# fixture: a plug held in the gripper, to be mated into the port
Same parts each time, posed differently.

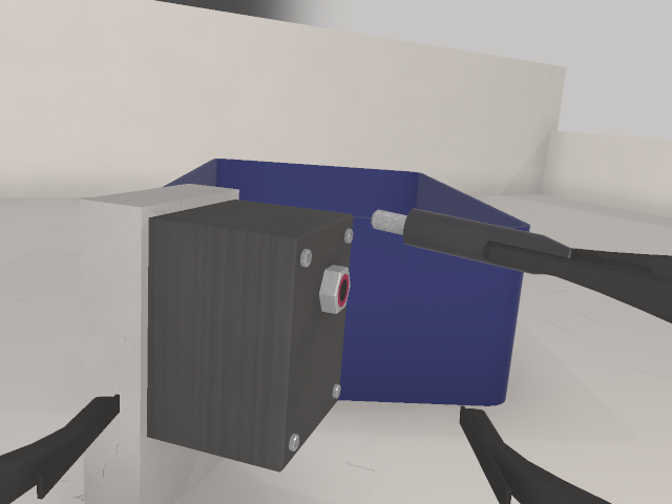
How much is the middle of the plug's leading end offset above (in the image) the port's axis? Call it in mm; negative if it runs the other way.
20.6
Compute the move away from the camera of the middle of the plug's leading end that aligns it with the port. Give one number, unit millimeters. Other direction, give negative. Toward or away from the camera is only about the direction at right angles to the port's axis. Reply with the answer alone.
-12.0
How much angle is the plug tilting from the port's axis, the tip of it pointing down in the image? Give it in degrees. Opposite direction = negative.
-5
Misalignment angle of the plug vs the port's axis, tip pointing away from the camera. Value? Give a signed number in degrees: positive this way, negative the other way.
8
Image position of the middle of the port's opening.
[343, 290]
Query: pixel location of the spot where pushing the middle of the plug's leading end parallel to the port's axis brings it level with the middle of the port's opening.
[365, 217]
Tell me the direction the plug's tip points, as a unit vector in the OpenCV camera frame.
[-0.88, -0.22, 0.43]
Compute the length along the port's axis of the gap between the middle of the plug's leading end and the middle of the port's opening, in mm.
2.4

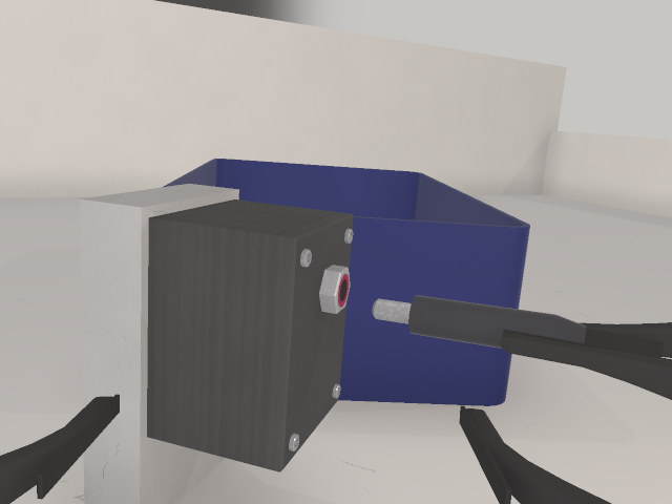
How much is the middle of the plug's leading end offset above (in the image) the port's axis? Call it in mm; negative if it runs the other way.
-3.3
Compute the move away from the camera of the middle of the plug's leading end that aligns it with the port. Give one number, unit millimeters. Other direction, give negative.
-5.7
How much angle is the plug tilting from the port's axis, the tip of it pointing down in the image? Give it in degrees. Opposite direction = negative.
1
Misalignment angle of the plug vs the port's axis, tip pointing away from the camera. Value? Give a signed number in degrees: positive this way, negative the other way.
5
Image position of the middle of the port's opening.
[343, 290]
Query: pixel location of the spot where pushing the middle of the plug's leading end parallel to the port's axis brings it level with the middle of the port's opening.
[347, 303]
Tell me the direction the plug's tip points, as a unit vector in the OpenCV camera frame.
[-0.92, -0.11, 0.38]
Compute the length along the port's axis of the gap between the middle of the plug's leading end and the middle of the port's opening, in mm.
7.8

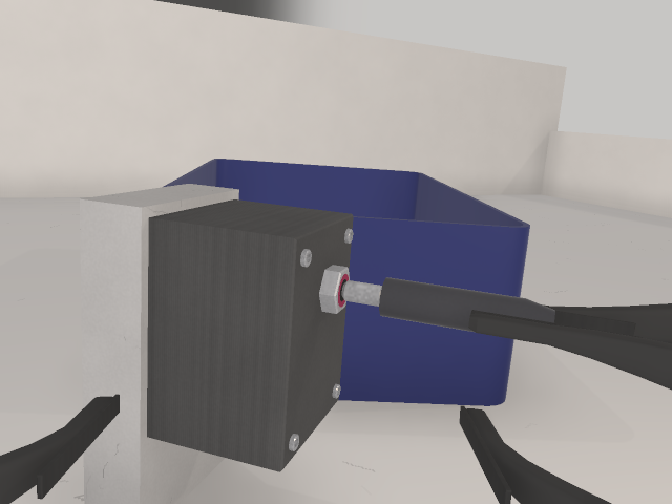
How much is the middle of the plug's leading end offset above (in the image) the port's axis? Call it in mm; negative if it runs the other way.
0.1
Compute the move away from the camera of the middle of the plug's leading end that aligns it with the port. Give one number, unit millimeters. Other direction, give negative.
0.0
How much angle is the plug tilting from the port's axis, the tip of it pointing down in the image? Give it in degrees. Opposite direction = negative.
0
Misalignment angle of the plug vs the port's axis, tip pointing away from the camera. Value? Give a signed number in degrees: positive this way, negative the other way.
0
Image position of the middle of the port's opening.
[343, 290]
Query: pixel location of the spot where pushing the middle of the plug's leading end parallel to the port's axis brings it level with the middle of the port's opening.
[343, 290]
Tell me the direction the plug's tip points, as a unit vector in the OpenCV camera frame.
[-0.95, -0.14, 0.30]
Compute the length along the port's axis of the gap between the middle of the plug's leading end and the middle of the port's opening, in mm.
0.2
